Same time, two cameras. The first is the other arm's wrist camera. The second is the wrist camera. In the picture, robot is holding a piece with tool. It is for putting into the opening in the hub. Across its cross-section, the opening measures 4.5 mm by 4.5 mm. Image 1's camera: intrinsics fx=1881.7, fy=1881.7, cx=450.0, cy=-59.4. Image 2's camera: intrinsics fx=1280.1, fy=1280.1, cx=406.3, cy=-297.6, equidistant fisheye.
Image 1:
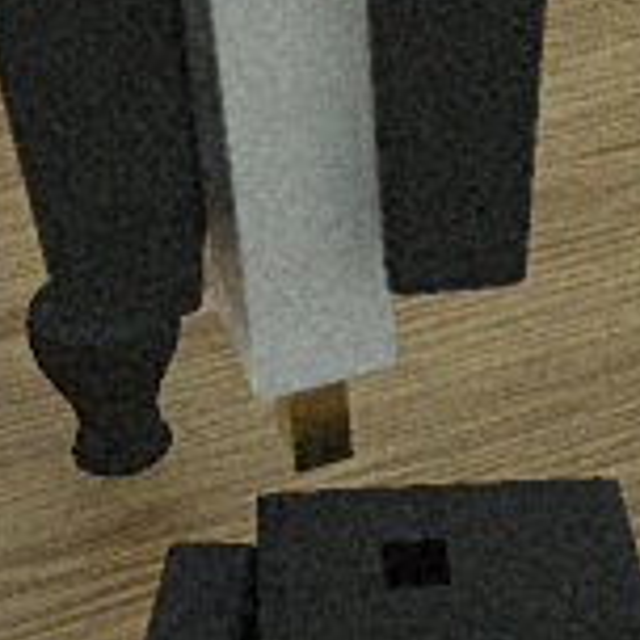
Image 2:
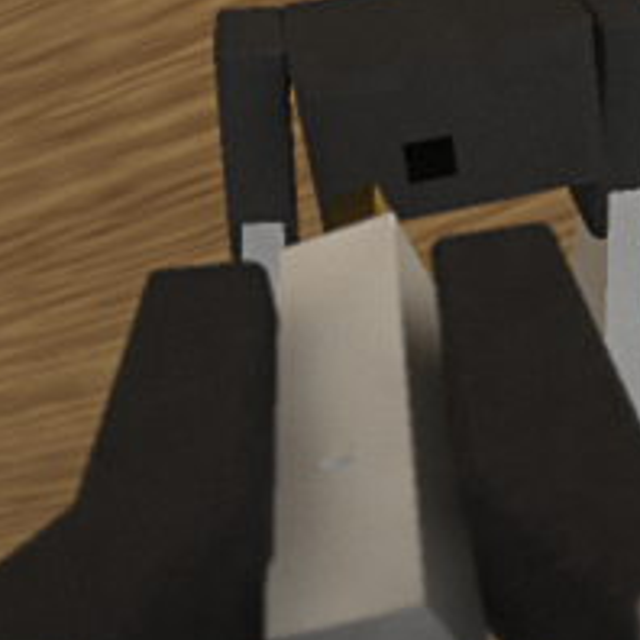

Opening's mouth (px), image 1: (415, 563)
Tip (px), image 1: (316, 448)
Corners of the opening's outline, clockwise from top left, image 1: (380, 542), (445, 538), (452, 585), (385, 589)
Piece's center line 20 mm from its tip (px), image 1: (289, 194)
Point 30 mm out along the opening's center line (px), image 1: (429, 178)
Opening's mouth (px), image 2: (430, 159)
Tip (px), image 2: (361, 206)
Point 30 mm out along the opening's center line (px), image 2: (499, 392)
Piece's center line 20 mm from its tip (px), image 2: (368, 378)
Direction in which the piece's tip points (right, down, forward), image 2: [-0.05, -0.26, 0.97]
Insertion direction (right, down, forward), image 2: [-0.14, -0.22, 0.96]
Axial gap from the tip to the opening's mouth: 0.0081 m
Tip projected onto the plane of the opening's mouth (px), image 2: (351, 153)
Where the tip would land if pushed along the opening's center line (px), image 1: (315, 544)
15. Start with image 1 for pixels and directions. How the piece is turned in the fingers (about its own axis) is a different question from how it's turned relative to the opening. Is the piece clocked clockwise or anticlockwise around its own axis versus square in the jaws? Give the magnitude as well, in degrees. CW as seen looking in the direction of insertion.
15 deg anticlockwise
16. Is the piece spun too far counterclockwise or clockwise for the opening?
Counterclockwise
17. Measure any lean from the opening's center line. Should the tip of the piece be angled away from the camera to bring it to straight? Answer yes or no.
no
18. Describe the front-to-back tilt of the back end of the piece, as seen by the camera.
Leaning toward the camera
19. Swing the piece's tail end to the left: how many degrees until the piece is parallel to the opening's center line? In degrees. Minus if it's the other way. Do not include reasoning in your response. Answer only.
-5
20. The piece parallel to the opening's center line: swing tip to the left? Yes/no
Yes
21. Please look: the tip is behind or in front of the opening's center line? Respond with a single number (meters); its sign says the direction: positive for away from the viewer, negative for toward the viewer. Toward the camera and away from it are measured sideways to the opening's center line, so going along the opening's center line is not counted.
+0.0017
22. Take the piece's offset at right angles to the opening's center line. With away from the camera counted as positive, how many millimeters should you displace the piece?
-1.7 mm
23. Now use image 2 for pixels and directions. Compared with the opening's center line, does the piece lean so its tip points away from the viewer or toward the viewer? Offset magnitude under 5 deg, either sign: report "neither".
neither
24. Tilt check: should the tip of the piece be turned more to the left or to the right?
left
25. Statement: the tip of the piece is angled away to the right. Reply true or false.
true
